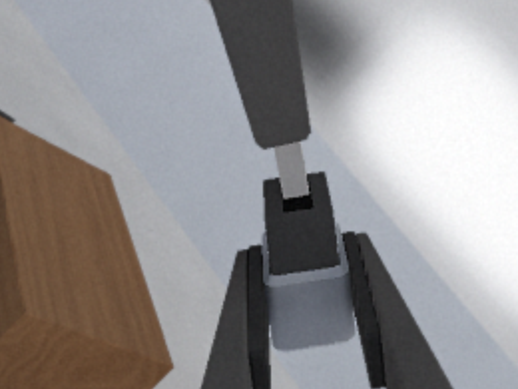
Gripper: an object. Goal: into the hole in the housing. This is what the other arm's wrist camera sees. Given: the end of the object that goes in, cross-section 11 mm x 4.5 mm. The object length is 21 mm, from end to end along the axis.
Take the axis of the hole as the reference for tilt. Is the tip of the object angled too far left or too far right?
Too far right
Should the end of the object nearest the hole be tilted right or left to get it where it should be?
left
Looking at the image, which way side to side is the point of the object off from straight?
Right
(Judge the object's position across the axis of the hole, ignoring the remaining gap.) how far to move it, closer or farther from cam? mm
closer, 3.6 mm
